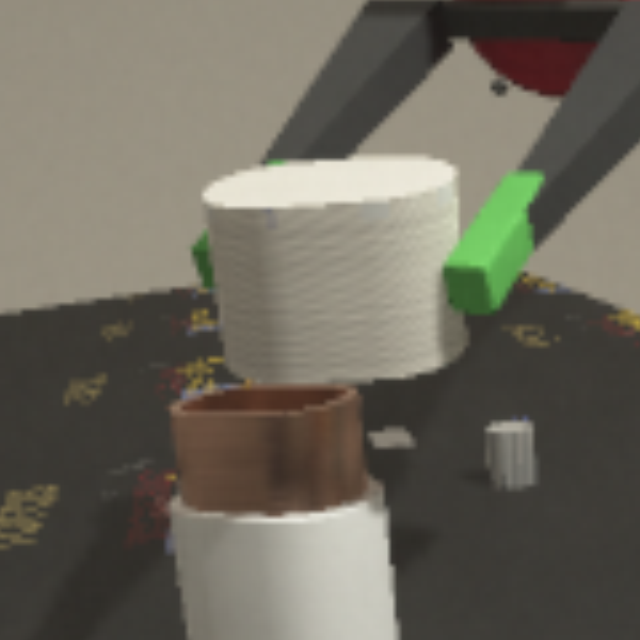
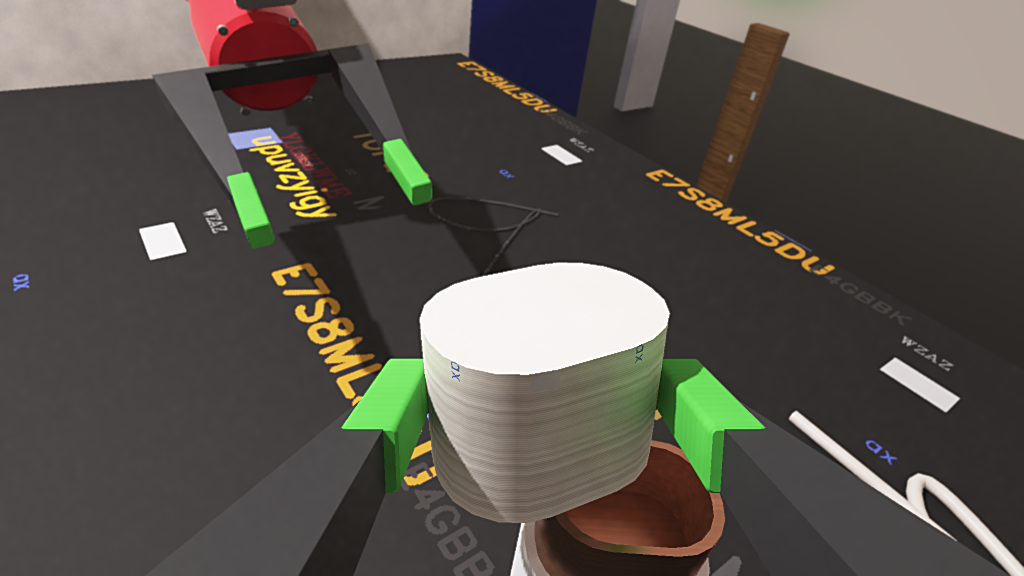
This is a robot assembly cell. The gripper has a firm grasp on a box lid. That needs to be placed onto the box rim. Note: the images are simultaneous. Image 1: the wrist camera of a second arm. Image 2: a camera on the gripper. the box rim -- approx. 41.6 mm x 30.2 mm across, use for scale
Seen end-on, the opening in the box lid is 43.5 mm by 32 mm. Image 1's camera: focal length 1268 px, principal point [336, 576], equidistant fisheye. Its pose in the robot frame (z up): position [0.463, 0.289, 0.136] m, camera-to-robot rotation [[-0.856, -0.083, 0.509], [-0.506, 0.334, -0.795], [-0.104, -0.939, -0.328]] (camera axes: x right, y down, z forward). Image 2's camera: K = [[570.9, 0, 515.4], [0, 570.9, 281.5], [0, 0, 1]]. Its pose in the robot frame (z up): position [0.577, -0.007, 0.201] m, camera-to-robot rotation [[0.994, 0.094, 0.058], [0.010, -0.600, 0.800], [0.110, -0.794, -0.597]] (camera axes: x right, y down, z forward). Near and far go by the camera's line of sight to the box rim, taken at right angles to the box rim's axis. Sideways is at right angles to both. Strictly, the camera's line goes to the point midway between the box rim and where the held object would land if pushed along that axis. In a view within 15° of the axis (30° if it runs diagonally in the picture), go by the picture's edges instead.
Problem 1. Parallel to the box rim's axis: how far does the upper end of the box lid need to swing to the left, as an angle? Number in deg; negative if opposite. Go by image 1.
0

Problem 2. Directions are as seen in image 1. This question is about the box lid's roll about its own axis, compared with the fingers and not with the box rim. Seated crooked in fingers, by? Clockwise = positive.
-25°

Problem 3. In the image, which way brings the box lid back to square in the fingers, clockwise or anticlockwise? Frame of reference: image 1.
clockwise

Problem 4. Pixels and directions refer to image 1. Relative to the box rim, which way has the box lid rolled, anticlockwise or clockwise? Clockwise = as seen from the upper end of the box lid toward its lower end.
Anticlockwise

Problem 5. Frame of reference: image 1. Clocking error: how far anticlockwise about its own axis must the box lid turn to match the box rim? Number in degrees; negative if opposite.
-25

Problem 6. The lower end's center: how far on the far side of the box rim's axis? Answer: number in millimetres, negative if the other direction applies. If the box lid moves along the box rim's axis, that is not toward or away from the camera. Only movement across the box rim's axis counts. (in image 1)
-15

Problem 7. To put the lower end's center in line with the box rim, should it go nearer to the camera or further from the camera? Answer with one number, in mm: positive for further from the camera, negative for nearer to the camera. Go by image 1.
15

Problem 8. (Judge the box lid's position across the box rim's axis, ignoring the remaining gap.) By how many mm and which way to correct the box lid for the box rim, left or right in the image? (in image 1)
18 mm left

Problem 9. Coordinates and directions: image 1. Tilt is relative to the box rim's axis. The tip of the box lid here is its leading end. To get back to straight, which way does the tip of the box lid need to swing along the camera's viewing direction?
Toward the camera

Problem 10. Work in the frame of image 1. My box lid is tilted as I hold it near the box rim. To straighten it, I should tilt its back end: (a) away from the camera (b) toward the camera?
a

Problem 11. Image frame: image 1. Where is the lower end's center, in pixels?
[345, 348]

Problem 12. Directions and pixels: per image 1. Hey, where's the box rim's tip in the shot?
[262, 399]

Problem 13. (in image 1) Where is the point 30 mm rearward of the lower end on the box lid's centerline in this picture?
[331, 204]

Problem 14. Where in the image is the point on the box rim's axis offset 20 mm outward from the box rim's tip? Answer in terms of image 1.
[251, 307]

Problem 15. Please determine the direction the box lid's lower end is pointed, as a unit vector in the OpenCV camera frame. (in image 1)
[0.09, 0.85, 0.51]

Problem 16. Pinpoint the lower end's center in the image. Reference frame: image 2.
[541, 444]

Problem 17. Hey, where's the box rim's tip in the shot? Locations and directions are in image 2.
[634, 491]

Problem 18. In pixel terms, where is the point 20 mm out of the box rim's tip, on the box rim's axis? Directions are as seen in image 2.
[656, 436]

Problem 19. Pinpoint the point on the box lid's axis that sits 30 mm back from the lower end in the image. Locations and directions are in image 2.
[545, 330]

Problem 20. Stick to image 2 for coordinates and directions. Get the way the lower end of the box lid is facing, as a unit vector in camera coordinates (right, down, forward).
[0.00, 0.89, 0.45]

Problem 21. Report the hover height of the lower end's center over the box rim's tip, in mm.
11 mm

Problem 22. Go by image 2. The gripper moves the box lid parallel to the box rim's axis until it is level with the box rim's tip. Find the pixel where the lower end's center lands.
[535, 475]

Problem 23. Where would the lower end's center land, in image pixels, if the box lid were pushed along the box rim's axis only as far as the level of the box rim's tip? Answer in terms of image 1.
[351, 402]
